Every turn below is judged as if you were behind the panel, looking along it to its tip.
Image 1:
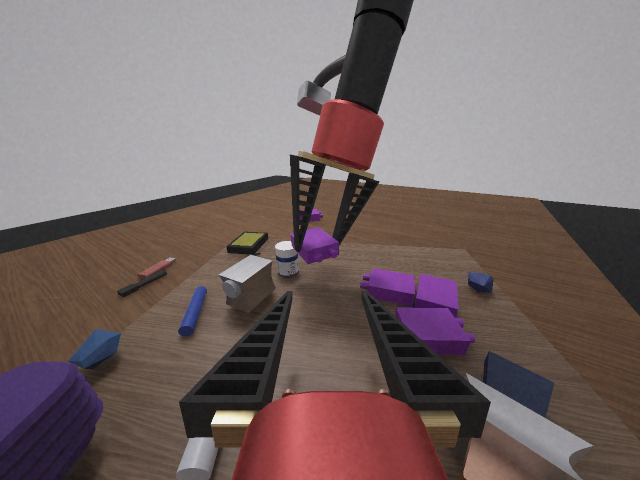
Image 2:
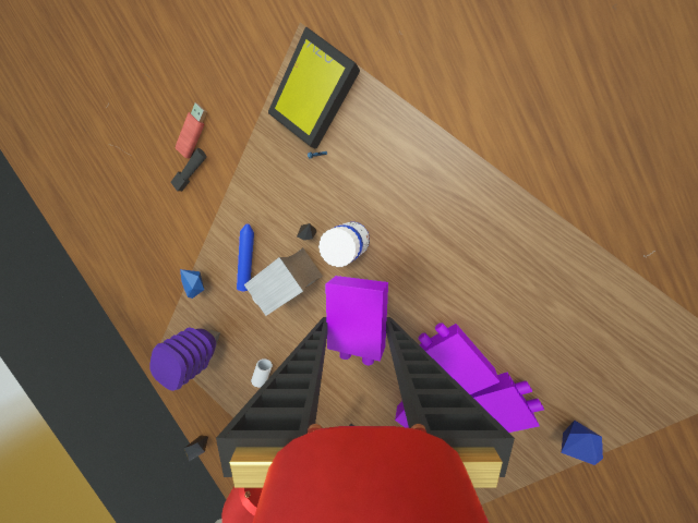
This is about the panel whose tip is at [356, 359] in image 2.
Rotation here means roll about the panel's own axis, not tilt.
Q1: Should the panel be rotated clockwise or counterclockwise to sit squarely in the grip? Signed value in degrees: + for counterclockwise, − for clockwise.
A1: 20.1
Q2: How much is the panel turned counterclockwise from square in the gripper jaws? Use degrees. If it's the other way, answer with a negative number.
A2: -20.1
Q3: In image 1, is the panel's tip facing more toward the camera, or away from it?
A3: toward
